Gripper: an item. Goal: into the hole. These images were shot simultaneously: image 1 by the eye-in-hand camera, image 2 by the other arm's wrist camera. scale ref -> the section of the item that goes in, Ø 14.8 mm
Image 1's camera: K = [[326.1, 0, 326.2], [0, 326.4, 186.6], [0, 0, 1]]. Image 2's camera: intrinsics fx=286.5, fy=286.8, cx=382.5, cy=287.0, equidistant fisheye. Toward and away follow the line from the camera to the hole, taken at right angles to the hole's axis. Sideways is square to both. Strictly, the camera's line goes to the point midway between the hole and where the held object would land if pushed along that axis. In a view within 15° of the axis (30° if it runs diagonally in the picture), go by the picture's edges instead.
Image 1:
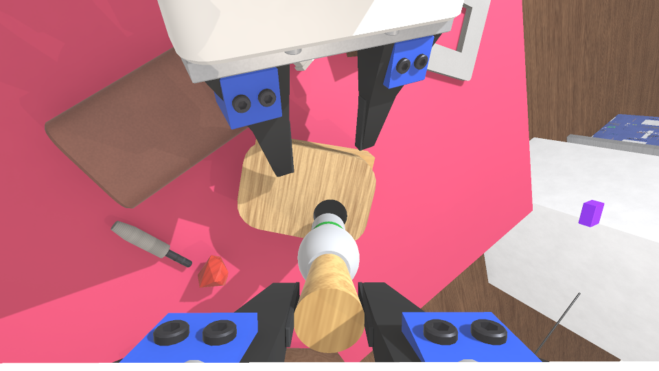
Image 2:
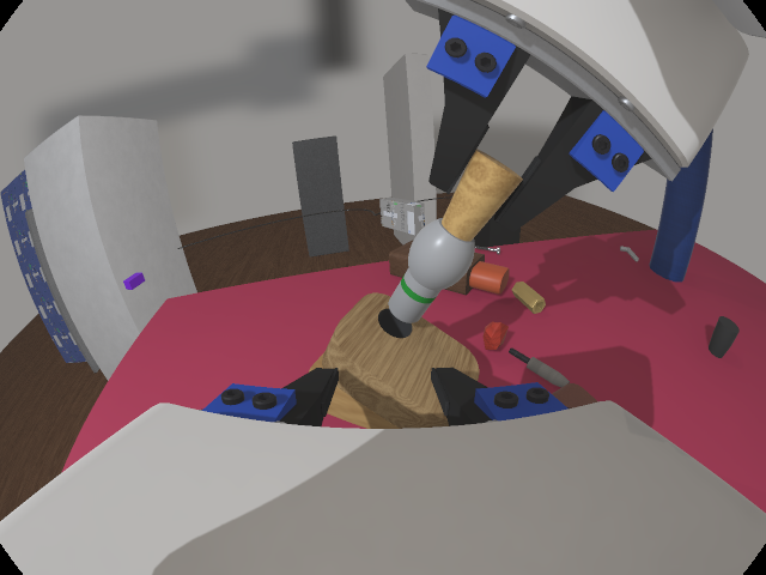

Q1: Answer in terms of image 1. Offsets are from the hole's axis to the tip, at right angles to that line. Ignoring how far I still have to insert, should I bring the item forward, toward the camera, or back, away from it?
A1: I should bring it forward.
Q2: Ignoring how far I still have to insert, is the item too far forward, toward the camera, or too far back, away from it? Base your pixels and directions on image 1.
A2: It's too far back.
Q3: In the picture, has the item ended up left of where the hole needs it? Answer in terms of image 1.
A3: Yes
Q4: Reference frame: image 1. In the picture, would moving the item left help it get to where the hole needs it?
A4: No
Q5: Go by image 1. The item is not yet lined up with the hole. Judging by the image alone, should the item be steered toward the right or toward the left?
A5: Toward the right
